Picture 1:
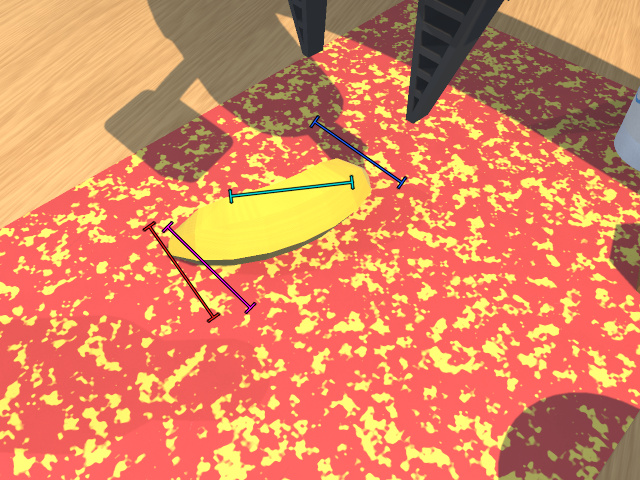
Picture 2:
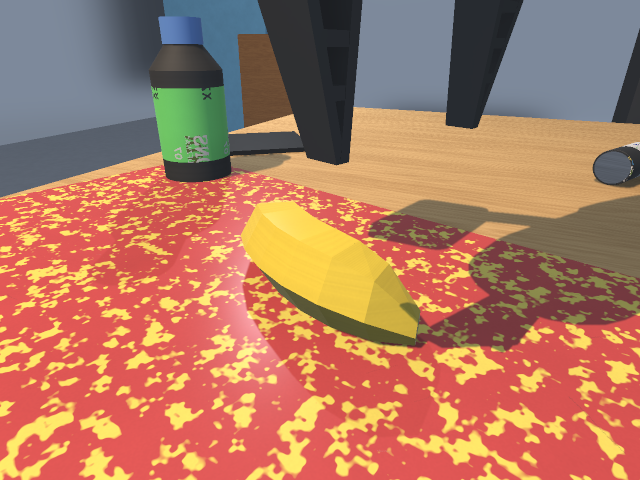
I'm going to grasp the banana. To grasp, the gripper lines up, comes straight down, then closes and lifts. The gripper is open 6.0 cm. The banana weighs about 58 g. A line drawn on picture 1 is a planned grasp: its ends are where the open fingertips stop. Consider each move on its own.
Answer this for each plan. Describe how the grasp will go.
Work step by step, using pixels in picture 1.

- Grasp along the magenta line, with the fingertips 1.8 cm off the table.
Open fingertips: [167, 226] and [250, 307]
Way in: clear.
The fingers overlap it by 0.4 cm from their tips.
They meet a corner or a slope.
That's too steep for friction to hold.
Answer: It slips out as the fingers close.

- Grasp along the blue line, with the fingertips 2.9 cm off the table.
Open fingertips: [314, 121] and [401, 182]
Way in: clear.
Between the pads: nothing. They close 0.5 cm short of it.
Answer: The fingers miss it, and close on air.
